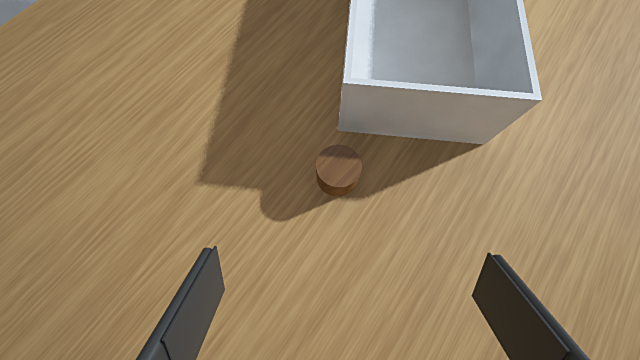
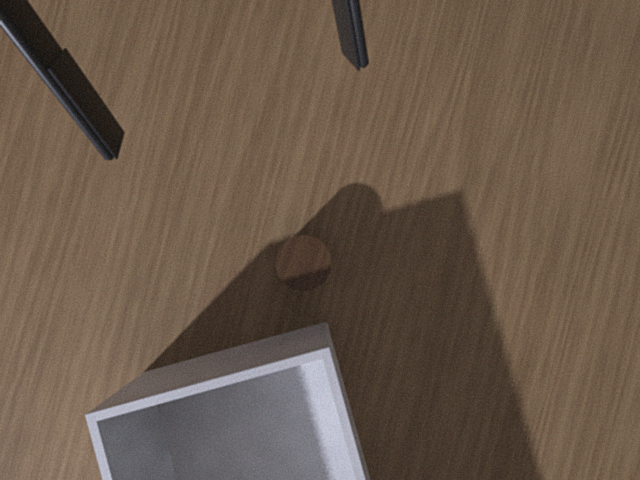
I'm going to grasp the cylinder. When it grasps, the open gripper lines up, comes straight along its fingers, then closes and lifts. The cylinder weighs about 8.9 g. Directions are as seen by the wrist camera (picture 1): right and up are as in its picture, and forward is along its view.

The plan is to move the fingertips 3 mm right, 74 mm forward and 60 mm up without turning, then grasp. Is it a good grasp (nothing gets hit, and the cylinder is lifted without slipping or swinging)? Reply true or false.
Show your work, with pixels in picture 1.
Open fingertips: (270, 131) and (412, 134)
Their height above the table: 35 mm
Way in: clear.
Between the pads: nothing. They close 8 mm to the side of it.
Answer: false
